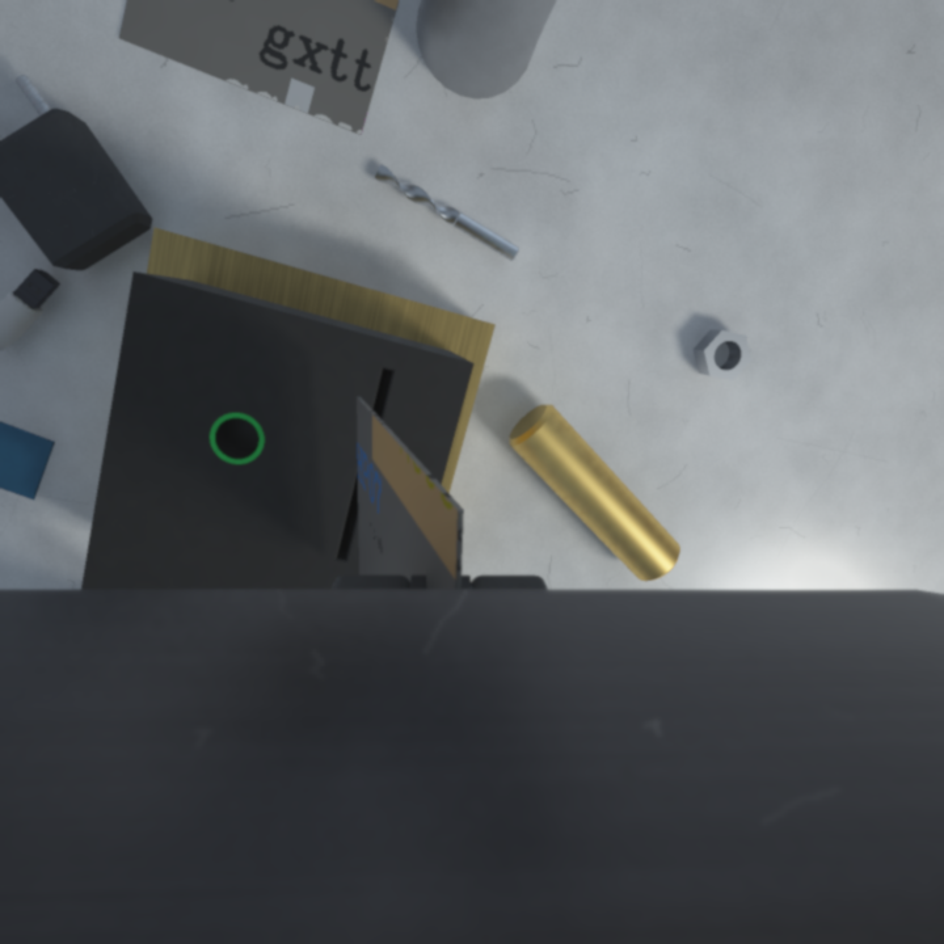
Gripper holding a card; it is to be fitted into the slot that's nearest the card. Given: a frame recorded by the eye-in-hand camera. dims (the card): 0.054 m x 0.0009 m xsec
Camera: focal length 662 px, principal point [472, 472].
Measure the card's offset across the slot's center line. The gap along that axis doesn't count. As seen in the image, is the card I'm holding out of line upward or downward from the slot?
downward

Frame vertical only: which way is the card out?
Toward the bottom

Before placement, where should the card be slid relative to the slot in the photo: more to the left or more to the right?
It should be slid more to the right.

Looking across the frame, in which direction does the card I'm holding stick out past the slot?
To the left.

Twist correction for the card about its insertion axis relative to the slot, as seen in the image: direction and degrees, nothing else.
clockwise 14.1°

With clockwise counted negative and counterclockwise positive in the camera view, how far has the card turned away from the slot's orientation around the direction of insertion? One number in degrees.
+14.1°

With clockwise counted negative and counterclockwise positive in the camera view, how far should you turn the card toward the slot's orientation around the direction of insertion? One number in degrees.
-14.1°

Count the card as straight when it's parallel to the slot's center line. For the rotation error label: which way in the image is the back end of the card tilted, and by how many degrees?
Right, 9.7°

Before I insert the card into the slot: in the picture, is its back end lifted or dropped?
Dropped

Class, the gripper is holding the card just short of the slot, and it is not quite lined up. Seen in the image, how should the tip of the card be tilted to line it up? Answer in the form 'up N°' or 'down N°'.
down 3.0°

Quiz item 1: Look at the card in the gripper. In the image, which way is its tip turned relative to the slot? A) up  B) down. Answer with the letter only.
A
